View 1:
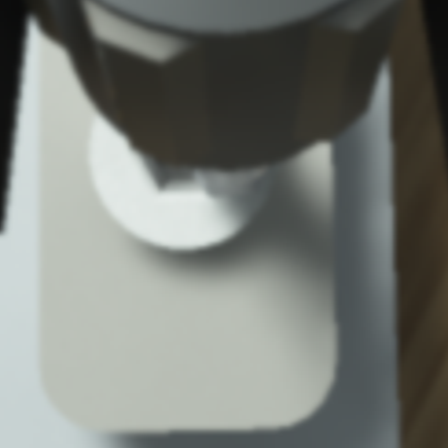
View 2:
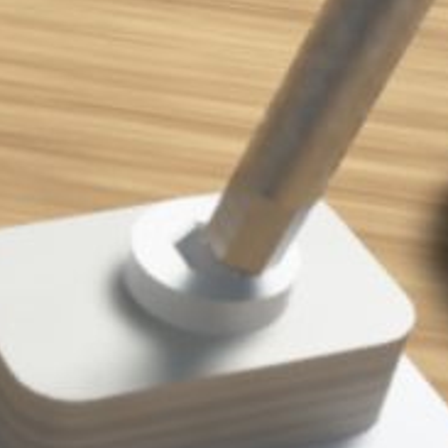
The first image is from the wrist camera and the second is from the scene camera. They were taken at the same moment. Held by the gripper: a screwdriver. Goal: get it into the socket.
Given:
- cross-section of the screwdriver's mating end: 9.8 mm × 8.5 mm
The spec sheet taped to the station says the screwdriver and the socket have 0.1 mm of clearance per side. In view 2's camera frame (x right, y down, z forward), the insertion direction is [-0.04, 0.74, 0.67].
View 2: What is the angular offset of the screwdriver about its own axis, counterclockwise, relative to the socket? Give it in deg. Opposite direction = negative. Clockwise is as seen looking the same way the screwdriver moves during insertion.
0
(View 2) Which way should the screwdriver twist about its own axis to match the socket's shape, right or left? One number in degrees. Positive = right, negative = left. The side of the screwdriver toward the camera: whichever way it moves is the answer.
0
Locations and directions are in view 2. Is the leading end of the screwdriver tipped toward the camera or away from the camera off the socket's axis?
toward
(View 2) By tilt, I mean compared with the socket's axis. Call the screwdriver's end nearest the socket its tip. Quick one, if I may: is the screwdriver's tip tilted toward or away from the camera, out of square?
Toward
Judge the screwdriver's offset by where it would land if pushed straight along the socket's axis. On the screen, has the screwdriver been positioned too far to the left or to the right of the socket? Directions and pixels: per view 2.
It has been positioned too far to the right.
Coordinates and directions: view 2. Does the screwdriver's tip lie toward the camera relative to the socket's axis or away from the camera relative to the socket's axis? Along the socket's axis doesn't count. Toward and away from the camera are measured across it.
toward
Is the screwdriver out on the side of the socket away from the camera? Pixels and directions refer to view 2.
No
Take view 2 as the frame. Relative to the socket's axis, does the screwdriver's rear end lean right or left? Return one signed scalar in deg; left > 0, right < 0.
-13
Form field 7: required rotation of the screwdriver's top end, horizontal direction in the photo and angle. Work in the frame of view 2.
Left, 13°
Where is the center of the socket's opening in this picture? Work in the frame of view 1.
(184, 150)
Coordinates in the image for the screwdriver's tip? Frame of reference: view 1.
(229, 154)
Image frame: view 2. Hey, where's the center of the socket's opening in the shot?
(215, 248)
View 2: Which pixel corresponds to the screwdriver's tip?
(237, 253)
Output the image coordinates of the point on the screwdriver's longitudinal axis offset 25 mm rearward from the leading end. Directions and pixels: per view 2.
(341, 67)
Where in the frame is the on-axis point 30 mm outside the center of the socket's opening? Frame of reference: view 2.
(270, 24)
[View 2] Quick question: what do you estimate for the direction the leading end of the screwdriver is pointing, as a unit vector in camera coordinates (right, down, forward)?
[-0.30, 0.74, 0.60]
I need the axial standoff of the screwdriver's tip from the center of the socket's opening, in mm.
2.9 mm
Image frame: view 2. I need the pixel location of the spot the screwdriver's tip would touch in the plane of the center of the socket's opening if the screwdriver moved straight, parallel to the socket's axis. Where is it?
(232, 273)
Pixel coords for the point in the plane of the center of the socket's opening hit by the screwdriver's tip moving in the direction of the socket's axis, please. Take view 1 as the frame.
(230, 151)
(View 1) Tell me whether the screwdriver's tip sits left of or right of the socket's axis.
right
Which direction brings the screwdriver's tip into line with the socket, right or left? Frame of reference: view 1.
left
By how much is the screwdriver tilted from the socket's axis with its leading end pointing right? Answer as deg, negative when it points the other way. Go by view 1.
-1
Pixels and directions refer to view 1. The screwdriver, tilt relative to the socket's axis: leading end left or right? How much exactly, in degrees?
left, 1°
